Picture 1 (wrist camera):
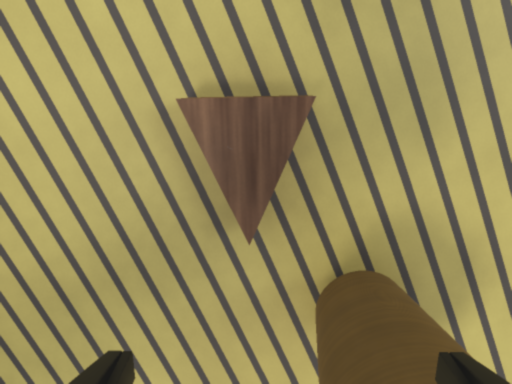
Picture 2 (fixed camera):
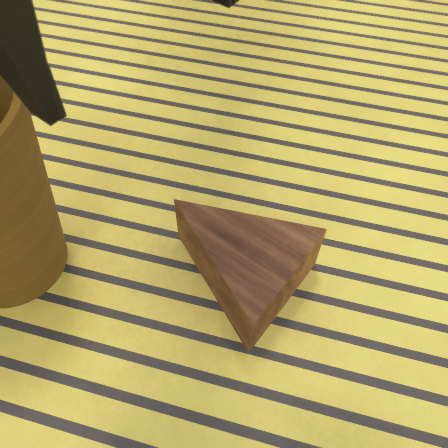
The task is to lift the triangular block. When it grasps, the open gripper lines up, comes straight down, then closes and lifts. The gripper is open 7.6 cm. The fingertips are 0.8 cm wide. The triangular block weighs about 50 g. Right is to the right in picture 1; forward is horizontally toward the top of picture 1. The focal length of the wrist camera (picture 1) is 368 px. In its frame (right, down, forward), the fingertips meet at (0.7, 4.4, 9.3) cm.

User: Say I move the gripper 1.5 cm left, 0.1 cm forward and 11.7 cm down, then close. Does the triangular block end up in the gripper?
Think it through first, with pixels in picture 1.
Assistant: Open fingertips: (175, 212) and (311, 212)
Their height above the table: 1.4 cm
Way in: clear.
The fingers overlap it by 2.1 cm from their tips.
Width at the pads: 1.2 cm
Once gripped, the pads press on it about 25° from head-on.
Weight: about 50 g
Center of mass: (248, 145), 3.8 cm horizontally from the middle of where it's gripped
The pads can hold that.
Answer: Yes

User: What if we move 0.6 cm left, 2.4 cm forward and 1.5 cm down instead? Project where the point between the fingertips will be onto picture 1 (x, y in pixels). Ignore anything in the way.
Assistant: (259, 251)

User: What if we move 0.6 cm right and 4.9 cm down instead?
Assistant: (291, 272)
